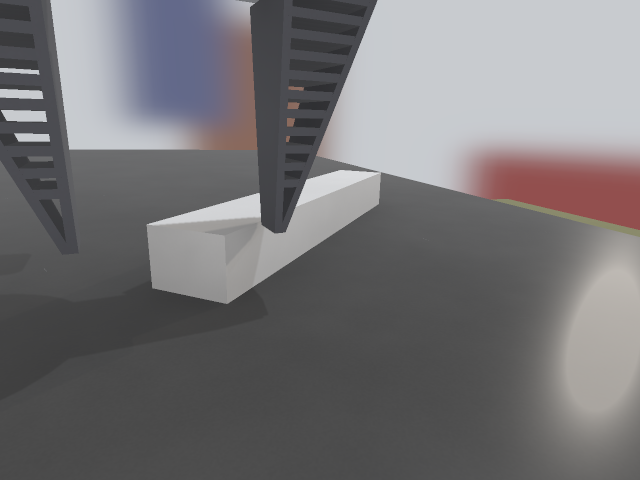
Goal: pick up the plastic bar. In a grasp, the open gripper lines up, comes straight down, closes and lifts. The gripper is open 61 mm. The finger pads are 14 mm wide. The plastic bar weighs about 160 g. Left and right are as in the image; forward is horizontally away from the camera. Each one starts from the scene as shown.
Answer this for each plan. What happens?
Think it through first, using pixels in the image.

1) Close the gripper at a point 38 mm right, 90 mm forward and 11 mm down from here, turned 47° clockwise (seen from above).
Open fingertips: (255, 209) and (357, 219)
Their height above the table: 13 mm
Way in: clear.
The fingers overlap it by 12 mm from their tips.
Width at the pads: 33 mm
Once gripped, the pads press on it head-on.
Weight: about 160 g
Center of mass: (306, 210), 13 mm horizontally from the middle of where it's gripped
The pads can hold that.
Answer: It's held firmly, and lifts cleanly.

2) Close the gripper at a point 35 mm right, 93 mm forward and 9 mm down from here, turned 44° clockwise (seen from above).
Open fingertips: (248, 205) and (351, 214)
Their height above the table: 15 mm
Way in: clear.
The fingers overlap it by 10 mm from their tips.
Width at the pads: 34 mm
Once gripped, the pads press on it about 5° from head-on.
Weight: about 160 g
Center of mass: (306, 210), 12 mm horizontally from the middle of where it's gripped
The pads can hold that.
Answer: It's held firmly, and lifts cleanly.

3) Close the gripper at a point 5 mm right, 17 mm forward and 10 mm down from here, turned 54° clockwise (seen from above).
Open fingertips: (154, 240) and (279, 265)
Their height above the table: 13 mm
Way in: clear.
The fingers overlap it by 12 mm from their tips.
Width at the pads: 34 mm
Once gripped, the pads press on it about 5° from head-on.
Weight: about 160 g
Center of mass: (306, 210), 94 mm horizontally from the middle of where it's gripped
The pads can hold that.
Answer: It's held firmly, and lifts cleanly.

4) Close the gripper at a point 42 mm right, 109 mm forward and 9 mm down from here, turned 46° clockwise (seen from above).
Open fingertips: (266, 199) and (362, 208)
Their height above the table: 15 mm
Way in: clear.
The fingers overlap it by 10 mm from their tips.
Width at the pads: 33 mm
Once gripped, the pads press on it head-on.
Weight: about 160 g
Center of mass: (306, 210), 6 mm horizontally from the middle of where it's gripped
The pads can hold that.
Answer: It's held firmly, and lifts cleanly.

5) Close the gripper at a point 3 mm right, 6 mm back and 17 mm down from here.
Open fingertips: (85, 305) and (273, 277)
Their height above the table: 7 mm
Way in: clear.
The fingers overlap it by 18 mm from their tips.
They only catch its edge, so the first finger pushes it aside.
Answer: A finger catches its edge, and pushes it aside.

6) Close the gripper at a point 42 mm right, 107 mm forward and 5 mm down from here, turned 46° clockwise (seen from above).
Open fingertips: (265, 193) and (362, 202)
Their height above the table: 19 mm
Way in: clear.
The fingers overlap it by 6 mm from their tips.
Width at the pads: 33 mm
Once gripped, the pads press on it head-on.
Weight: about 160 g
Center of mass: (306, 210), 4 mm horizontally from the middle of where it's gripped
The pads can hold that.
Answer: It's held firmly, and lifts cleanly.
